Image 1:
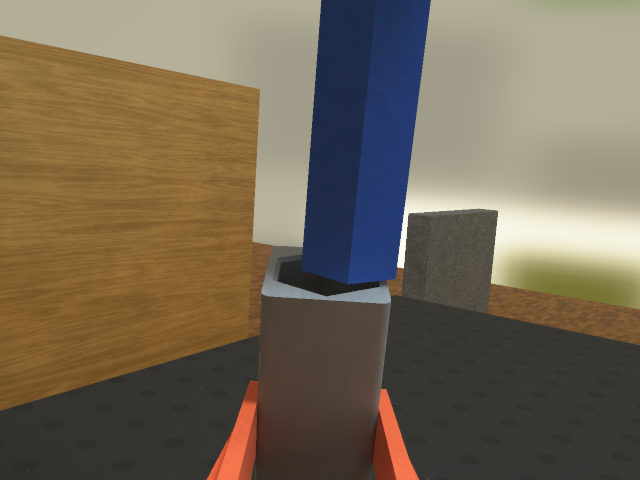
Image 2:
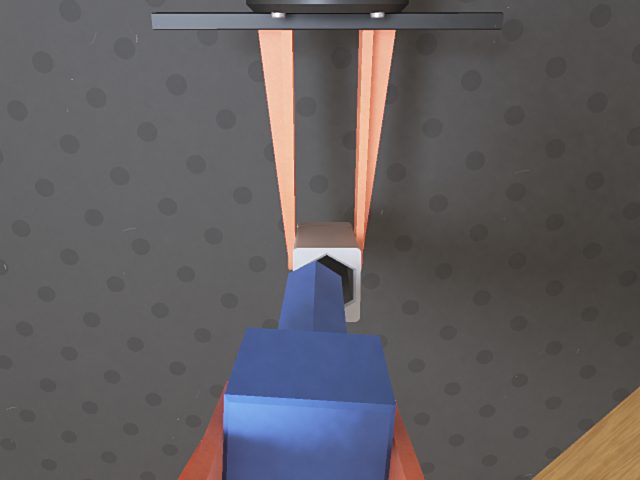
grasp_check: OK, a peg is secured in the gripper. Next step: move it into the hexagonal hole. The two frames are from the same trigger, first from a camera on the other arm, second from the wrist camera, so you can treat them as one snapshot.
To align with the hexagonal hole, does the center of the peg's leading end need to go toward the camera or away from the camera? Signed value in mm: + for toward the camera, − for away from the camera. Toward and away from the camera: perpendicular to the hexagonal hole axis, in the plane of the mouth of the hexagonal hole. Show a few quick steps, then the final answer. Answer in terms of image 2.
Image 2: tip at (314, 289), hexagonal hole at (326, 285)
Image 1: tip at (348, 265), hexagonal hole at (326, 271)
Let g be the gap along the axis, d the offset away from image 2's camera, and s the offset to the right in image 2
s ≈ -4.8 mm
In image 2 it looks 1.1 mm out along the axis: 0.28 g + 0.96 d + 0.04 s = 1.1
In image 1 it looks 1.7 mm out along the axis: 0.93 g + 0.38 d - 0.03 s = 1.7
Solving: g = 1.3 mm, d = 1.0 mm
So: 1.0
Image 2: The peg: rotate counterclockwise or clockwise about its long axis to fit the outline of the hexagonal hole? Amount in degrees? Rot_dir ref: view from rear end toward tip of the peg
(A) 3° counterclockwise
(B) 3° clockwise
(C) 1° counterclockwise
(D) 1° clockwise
A
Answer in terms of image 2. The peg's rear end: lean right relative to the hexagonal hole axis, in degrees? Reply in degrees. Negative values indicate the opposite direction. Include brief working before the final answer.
Tip at (314, 289)
50 mm back along its center line: (311, 343)
If it were straight, that would be at (314, 338)
The difference has a component of 2.8 px left
At about 3.43 px/mm, that's 2.8 / 3.43 = 0.8 mm
Its rear end leans asin(0.8 / 50) = 1° that way, so its tip points right
So: -1
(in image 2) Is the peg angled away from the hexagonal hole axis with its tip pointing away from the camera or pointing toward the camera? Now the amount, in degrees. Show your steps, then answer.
Tip at (314, 289)
50 mm back along its center line: (311, 343)
If it were straight, that would be at (314, 338)
The difference has a component of 5.0 px away from the camera
At about 3.23 px/mm, that's 5.0 / 3.23 = 1.5 mm
Its rear end leans asin(1.5 / 50) = 2° that way, so its tip points toward the camera
So: 2° toward
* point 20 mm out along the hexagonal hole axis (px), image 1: (332, 180)
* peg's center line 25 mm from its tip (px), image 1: (360, 149)
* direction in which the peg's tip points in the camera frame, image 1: [-0.08, 0.95, 0.30]
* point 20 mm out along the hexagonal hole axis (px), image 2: (328, 301)
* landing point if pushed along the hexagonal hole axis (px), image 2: (314, 288)
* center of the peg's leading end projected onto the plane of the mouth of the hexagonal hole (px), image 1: (348, 271)
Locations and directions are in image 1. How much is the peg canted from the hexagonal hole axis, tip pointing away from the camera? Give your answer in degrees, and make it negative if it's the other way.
-2
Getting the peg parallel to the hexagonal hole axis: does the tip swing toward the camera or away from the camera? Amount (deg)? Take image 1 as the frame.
2° away
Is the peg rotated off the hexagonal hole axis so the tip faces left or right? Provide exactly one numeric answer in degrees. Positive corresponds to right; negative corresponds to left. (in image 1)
-1
